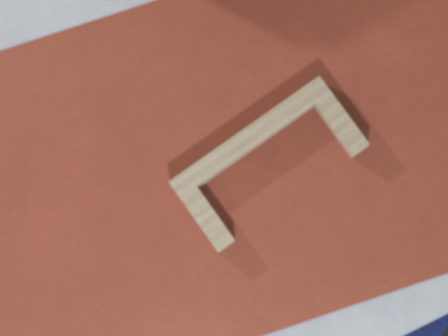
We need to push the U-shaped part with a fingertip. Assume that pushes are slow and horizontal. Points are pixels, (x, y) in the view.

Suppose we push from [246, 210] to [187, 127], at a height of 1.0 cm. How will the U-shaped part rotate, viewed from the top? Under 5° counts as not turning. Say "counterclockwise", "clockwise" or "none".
clockwise
